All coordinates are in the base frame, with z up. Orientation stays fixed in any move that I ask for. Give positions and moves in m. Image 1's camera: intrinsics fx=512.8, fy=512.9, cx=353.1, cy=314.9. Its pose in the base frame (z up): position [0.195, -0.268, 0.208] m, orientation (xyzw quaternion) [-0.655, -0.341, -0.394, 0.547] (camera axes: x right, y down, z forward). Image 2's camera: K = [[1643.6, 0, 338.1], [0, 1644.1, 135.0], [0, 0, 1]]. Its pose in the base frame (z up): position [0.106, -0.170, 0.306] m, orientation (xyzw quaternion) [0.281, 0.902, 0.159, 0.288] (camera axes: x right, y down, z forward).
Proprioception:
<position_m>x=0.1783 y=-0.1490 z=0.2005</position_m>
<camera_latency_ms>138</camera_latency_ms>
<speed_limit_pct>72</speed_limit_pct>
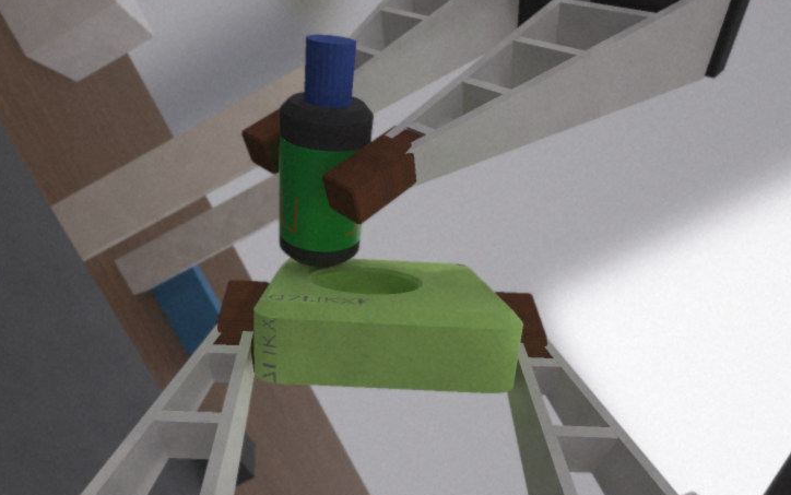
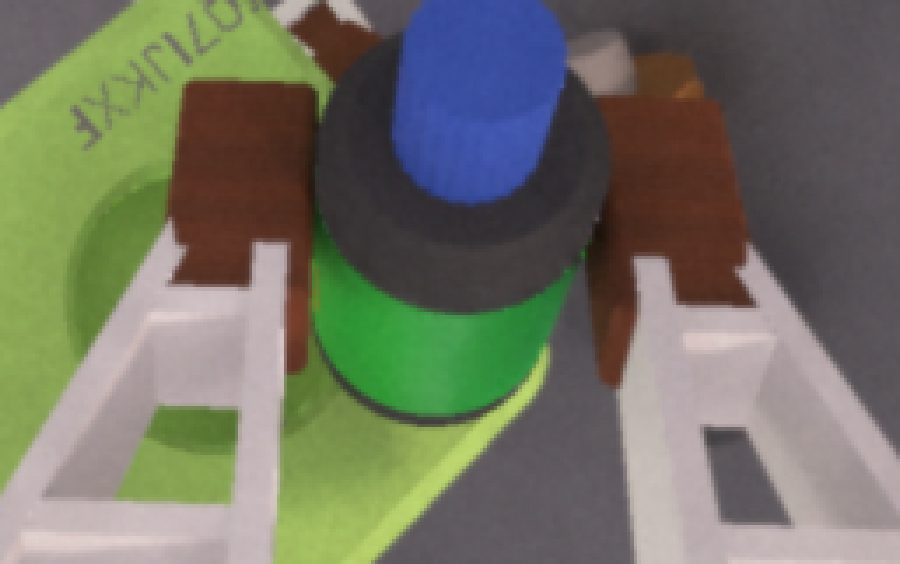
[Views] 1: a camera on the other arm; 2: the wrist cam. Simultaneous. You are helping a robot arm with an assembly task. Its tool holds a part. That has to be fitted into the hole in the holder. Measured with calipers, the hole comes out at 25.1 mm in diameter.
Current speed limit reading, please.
72%
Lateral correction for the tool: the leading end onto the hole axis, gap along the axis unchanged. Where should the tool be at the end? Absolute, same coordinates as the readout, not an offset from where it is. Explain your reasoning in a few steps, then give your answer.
Now at x=0.1783 y=-0.1490 z=0.2005
Move by x=0.0078 y=-0.0132 z=0.0097
x: 0.1783 + 0.0078 = 0.1861
y: -0.1490 - 0.0132 = -0.1622
z: 0.2005 + 0.0097 = 0.2102
So: x=0.1861 y=-0.1622 z=0.2102
